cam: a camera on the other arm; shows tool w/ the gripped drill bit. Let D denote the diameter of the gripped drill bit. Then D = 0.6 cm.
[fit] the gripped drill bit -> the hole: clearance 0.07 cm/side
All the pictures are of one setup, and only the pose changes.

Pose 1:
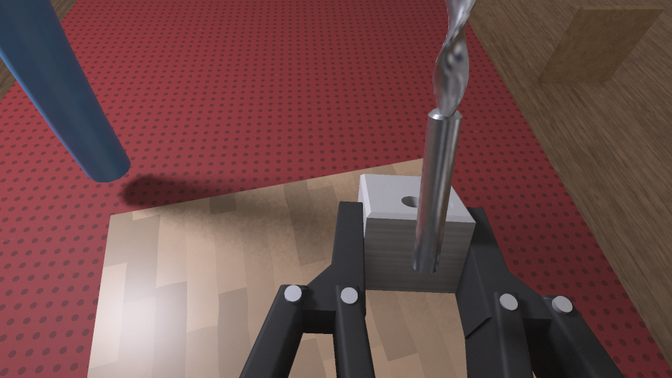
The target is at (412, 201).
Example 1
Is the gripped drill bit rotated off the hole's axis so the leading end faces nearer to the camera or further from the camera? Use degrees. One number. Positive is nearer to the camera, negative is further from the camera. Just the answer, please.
-4
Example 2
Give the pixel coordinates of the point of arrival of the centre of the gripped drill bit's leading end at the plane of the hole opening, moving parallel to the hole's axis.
(423, 271)
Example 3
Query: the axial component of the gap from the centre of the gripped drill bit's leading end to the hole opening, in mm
1 mm

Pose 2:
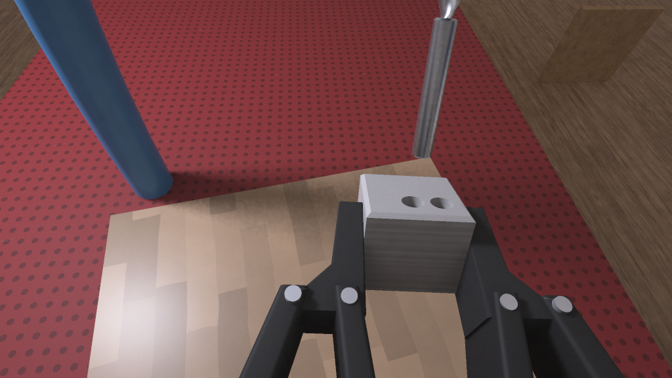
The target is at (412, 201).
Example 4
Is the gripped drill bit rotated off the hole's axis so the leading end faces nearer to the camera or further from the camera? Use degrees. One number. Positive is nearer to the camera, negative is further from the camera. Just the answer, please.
0
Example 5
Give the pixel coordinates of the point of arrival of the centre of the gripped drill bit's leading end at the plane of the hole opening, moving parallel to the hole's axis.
(412, 201)
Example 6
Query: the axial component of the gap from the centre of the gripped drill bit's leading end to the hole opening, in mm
16 mm

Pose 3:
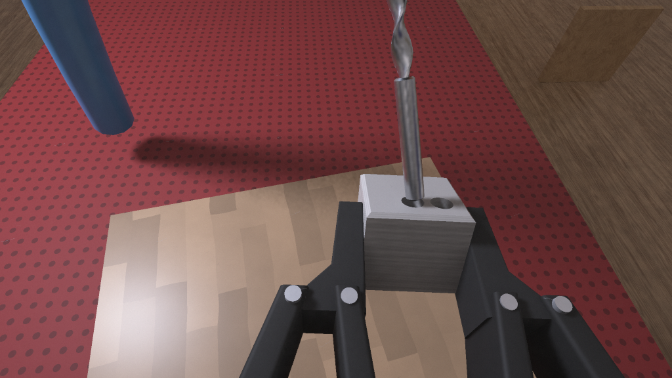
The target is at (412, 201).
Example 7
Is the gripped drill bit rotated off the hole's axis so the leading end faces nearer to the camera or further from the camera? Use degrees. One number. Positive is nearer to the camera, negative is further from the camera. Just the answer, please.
4
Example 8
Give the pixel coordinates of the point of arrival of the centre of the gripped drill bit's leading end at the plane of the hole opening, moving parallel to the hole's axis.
(414, 202)
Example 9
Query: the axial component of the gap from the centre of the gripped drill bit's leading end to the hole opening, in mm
2 mm

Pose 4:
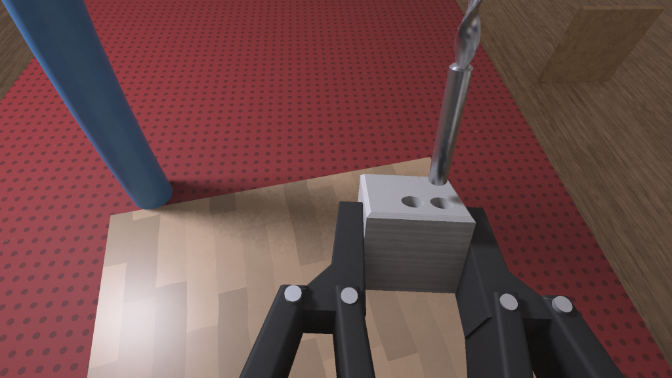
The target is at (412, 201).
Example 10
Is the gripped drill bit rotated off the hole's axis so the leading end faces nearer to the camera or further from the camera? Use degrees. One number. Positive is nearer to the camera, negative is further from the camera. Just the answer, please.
-11
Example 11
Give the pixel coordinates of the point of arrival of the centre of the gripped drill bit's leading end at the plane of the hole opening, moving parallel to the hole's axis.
(433, 197)
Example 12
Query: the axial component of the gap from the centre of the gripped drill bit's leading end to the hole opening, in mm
6 mm

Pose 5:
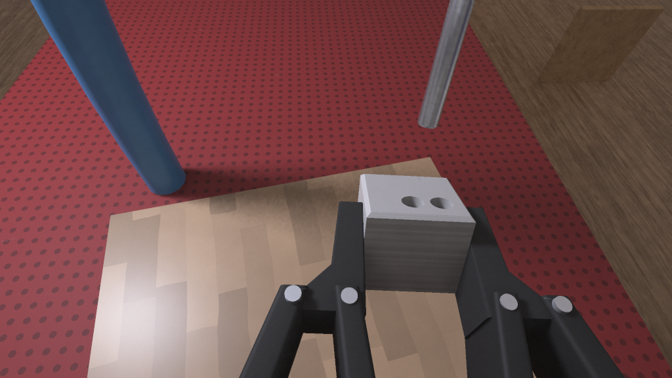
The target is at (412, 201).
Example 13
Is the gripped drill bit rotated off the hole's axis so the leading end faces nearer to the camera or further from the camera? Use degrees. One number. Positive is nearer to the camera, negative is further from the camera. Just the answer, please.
4
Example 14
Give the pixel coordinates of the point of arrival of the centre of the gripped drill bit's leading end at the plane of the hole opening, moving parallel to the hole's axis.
(413, 201)
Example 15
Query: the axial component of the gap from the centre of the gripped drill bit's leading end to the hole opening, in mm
25 mm
